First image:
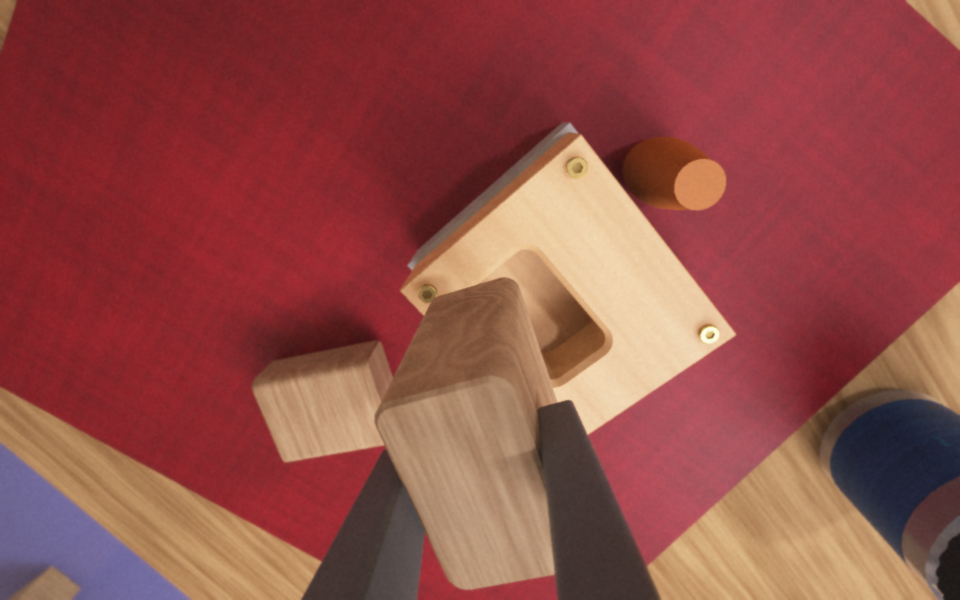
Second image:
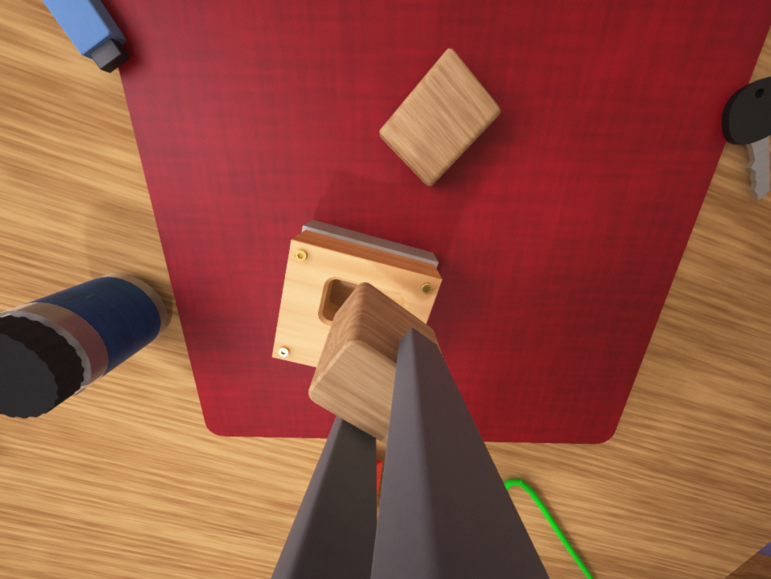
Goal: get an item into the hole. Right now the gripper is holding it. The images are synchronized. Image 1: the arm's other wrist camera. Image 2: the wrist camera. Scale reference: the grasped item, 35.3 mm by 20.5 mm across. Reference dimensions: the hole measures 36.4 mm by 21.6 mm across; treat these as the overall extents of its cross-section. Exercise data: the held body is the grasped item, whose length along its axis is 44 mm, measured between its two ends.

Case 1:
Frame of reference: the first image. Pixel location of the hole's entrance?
(539, 319)

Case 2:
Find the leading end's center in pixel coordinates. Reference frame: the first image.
(495, 357)

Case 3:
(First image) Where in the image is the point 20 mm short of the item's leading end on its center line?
(489, 405)

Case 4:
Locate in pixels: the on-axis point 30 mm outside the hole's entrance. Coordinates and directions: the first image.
(548, 370)

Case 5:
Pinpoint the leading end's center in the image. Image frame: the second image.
(384, 325)

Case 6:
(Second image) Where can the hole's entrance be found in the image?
(363, 309)

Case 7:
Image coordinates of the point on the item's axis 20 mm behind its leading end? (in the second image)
(385, 353)

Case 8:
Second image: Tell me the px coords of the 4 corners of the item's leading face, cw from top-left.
(363, 280), (435, 332), (403, 366), (333, 319)

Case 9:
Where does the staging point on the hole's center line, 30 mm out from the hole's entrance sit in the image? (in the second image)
(357, 342)

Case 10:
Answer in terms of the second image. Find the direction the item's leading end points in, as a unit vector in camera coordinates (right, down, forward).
[-0.02, -0.33, 0.94]

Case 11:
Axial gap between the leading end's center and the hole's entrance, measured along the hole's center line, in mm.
26 mm

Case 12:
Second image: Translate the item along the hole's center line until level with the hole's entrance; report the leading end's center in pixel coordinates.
(385, 298)

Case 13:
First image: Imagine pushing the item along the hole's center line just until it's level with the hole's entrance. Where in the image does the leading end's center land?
(497, 314)

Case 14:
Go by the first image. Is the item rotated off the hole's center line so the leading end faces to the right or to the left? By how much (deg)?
right, 2 degrees

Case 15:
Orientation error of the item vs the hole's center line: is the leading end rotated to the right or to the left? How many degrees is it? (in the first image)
right, 2 degrees

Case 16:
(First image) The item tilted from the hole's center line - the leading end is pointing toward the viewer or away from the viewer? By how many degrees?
toward, 1 degree

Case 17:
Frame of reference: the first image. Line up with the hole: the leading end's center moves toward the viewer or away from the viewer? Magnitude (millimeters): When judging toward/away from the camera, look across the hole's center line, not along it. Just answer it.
away, 2 mm

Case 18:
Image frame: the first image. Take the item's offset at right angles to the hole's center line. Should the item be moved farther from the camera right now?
Yes

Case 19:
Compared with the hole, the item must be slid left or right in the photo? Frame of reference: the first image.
Right

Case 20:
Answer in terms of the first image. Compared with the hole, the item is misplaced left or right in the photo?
Left

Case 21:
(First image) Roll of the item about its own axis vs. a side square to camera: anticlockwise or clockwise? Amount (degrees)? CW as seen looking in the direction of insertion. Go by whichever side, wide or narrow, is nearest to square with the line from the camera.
anticlockwise, 25 degrees

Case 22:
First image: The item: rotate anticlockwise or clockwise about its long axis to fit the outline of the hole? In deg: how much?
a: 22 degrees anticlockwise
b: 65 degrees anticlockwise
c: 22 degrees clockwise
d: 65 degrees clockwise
a

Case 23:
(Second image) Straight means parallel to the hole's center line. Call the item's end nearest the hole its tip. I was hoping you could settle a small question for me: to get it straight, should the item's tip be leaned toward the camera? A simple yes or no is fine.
Yes

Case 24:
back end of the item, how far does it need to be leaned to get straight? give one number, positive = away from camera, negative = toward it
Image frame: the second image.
+2°
